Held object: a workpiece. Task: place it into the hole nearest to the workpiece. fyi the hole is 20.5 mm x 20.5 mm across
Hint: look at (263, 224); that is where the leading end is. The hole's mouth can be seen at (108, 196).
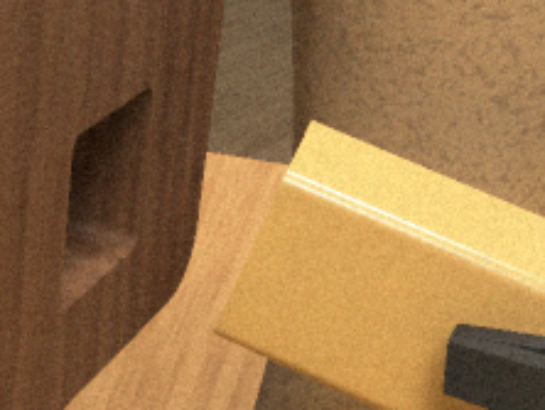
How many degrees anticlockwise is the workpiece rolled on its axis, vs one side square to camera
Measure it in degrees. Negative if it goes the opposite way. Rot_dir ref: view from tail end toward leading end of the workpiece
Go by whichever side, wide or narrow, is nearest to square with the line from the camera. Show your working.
Across its leading end, its midline runs from (228, 300) to (300, 143)
Square to the camera, that would run from (224, 309) to (303, 138)
So it's rolled about 22° anticlockwise
So: 22
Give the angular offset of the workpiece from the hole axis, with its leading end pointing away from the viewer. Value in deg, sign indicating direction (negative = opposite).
-14
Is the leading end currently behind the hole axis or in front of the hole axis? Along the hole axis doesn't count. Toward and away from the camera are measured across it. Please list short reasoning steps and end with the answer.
Leading end at (263, 224), hole at (108, 196)
Gap along the axis ≈ 16.3 mm
Pushed straight in, it lands at (126, 189)
Its miss has a component of 15.7 px away from the viewer
Scale that way ≈ 3.16 px/mm
Offset = 15.7 / 3.16 = 5.0 mm
So: behind
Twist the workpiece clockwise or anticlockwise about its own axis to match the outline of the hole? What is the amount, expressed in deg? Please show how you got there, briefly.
Across its leading end, its midline runs from (228, 300) to (300, 143)
Matched to the hole, that would run from (229, 298) to (299, 145)
So it's rolled about 4° clockwise
So: anticlockwise, 4°
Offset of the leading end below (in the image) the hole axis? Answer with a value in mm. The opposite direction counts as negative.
-1.3
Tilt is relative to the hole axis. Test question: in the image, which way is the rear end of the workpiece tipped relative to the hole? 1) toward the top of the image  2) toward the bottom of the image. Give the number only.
2
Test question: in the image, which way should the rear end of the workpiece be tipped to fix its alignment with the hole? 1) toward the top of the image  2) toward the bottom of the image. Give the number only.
1
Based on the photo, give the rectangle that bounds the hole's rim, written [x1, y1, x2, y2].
[59, 83, 154, 314]
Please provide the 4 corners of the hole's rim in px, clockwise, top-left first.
(73, 138), (154, 83), (137, 245), (59, 314)
